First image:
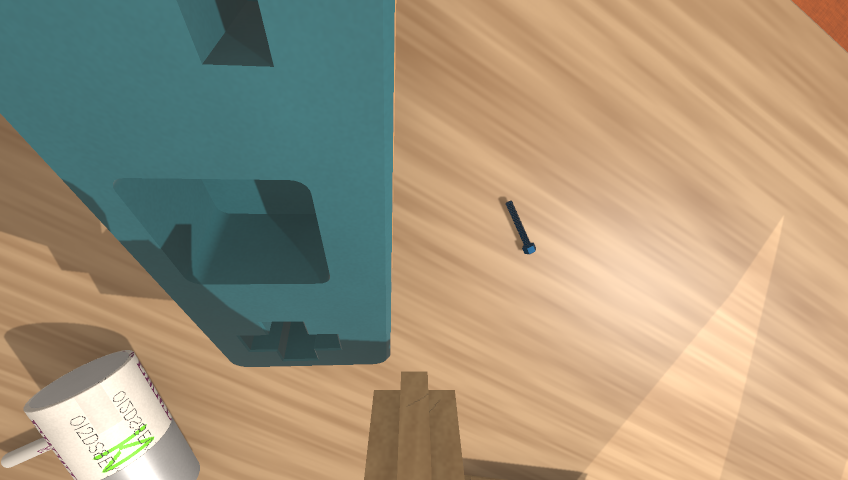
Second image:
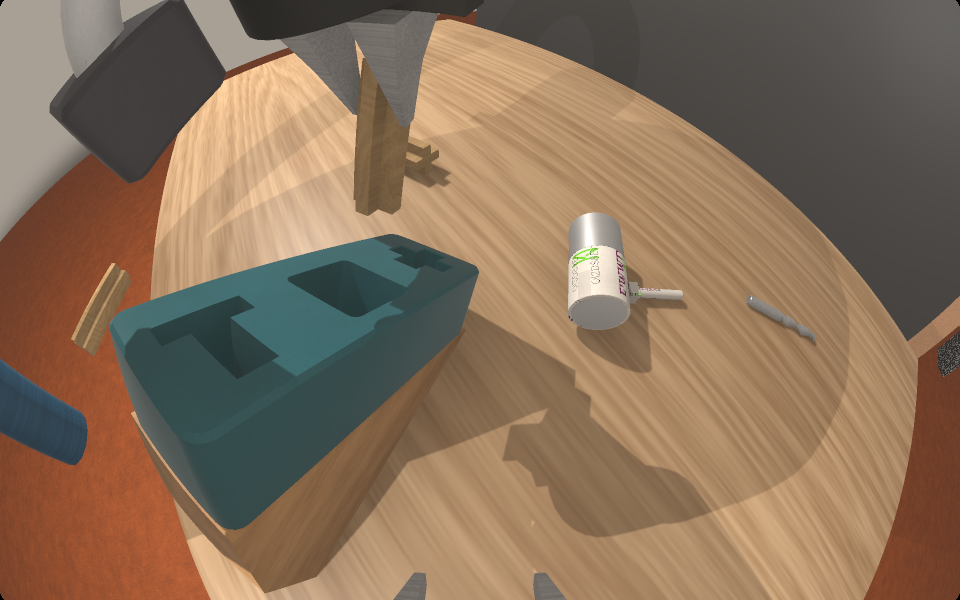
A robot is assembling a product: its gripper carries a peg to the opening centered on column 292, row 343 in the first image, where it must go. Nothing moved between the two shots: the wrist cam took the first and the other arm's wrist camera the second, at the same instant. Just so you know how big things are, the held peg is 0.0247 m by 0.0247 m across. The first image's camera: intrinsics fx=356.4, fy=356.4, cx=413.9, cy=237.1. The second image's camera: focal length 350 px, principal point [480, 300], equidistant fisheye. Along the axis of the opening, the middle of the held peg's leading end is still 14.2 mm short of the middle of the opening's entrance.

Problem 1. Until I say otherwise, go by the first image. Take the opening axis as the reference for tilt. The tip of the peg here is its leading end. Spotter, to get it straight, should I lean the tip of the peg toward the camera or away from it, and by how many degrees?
Toward the camera, 19°

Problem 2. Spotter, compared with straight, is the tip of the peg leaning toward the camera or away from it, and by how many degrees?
Away from the camera, 19°

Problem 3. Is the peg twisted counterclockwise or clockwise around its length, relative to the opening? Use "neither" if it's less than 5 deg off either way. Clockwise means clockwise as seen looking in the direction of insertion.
neither

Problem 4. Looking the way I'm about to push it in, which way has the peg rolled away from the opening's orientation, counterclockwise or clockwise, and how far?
Counterclockwise, 3°.

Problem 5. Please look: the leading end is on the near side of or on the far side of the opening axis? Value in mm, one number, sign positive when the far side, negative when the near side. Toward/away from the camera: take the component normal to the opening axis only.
6.8

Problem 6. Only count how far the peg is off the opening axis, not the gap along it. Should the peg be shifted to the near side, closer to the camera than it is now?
Yes

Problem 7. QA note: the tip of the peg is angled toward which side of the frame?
Right

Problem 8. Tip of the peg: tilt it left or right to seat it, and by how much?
Left by 5°

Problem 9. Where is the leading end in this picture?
[414, 398]

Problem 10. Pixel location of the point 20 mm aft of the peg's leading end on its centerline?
[414, 466]

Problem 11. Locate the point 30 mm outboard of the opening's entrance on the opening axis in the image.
[271, 457]

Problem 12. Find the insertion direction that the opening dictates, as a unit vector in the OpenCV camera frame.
[-0.04, -0.77, 0.63]

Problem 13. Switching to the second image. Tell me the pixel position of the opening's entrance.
[420, 257]

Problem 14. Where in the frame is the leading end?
[376, 204]

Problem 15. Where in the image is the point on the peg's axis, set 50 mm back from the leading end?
[384, 109]

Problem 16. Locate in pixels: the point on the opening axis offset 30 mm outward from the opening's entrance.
[437, 194]

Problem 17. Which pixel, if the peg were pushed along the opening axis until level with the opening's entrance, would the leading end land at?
[371, 229]

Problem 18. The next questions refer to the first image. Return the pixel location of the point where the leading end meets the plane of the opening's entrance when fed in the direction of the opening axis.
[412, 353]
